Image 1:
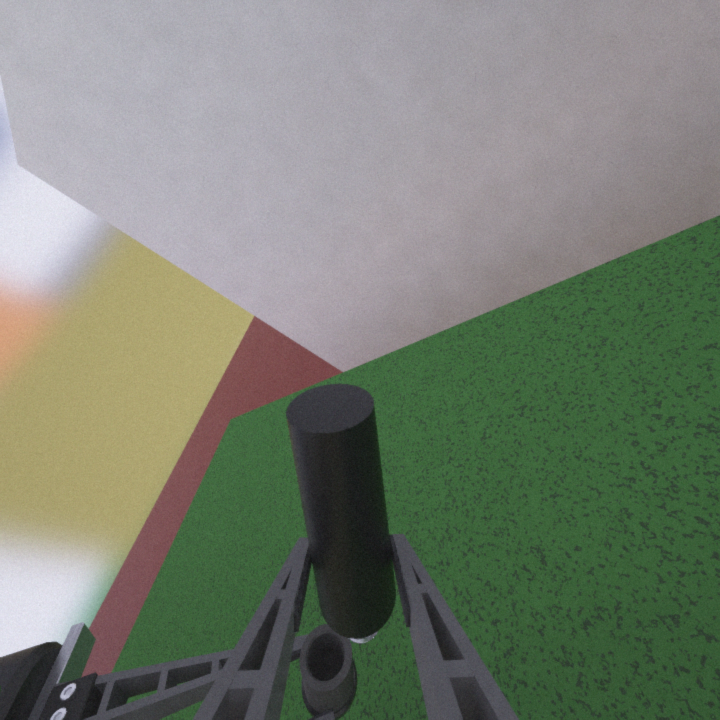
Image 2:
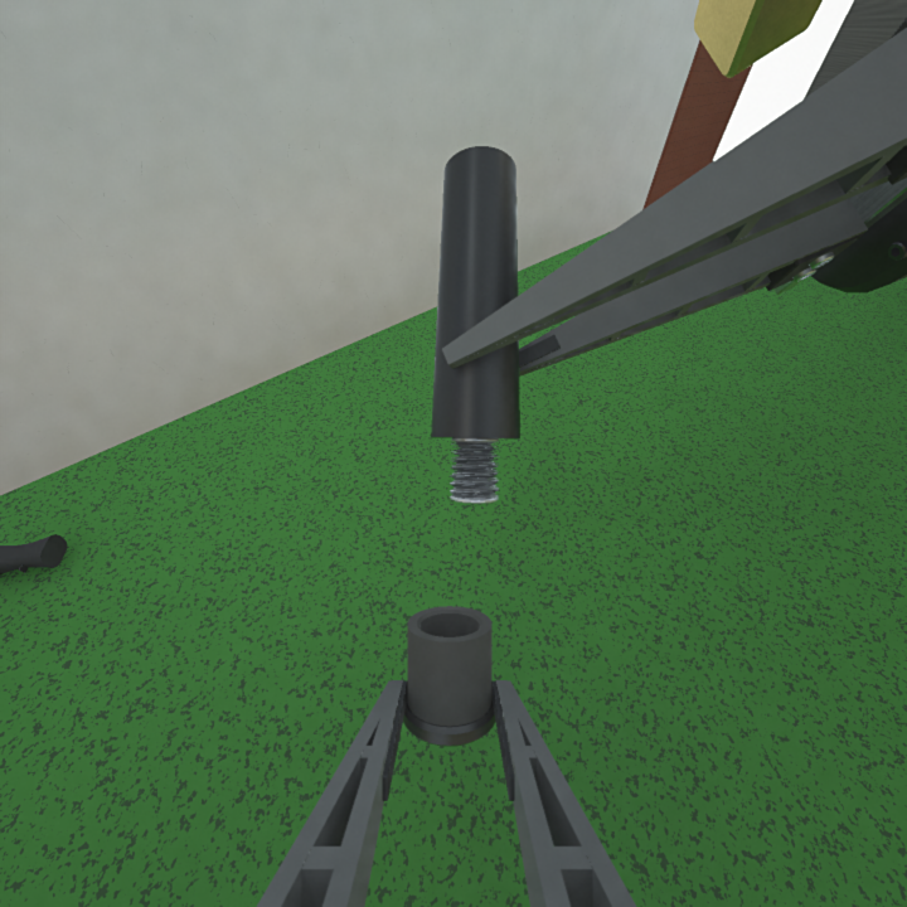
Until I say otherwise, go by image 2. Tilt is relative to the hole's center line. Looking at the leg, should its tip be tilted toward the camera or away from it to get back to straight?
toward
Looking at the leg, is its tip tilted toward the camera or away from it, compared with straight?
away
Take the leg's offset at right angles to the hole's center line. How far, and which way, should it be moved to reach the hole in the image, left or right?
7 mm left
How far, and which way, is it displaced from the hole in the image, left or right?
7 mm right
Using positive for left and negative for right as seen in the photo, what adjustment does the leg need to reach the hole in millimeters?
+7 mm
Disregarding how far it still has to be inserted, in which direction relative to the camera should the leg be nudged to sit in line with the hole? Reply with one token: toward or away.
toward
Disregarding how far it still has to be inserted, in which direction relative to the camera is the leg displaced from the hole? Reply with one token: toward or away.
away
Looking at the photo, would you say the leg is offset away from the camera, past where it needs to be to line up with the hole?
Yes
